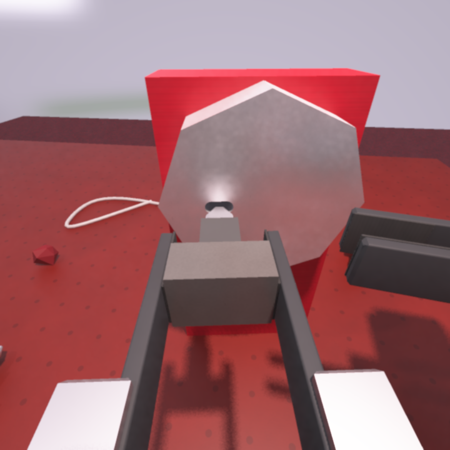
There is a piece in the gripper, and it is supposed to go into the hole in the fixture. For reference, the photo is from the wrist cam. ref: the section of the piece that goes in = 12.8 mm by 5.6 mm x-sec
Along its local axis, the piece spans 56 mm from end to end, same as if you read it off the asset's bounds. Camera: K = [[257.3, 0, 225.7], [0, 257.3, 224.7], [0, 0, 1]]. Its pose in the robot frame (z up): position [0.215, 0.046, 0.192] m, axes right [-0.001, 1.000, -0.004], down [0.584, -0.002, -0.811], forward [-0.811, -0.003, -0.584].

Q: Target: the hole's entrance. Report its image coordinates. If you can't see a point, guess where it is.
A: (219, 207)
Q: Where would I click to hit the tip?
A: (219, 208)
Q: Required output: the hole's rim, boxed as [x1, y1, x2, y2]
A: [204, 201, 233, 213]
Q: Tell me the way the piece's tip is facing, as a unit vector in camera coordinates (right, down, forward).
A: [-0.04, -0.58, 0.81]
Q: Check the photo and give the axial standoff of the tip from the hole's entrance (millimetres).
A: 1 mm
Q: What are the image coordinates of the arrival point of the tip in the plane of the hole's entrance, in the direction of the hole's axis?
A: (219, 207)
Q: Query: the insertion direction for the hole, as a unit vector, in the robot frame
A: [-1.00, -0.03, 0.00]
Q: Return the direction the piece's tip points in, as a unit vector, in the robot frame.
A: [-1.00, -0.04, 0.00]
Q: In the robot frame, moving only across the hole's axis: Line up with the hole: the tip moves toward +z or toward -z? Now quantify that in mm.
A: 0 mm
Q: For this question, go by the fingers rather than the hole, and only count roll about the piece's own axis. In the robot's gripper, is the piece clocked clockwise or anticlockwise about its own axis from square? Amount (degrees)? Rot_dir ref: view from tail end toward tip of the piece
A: 0.0°
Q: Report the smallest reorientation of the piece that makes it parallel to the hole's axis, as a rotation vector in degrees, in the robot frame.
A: [0, 0, 0]
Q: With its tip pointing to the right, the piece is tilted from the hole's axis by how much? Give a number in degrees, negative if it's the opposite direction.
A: -0.1
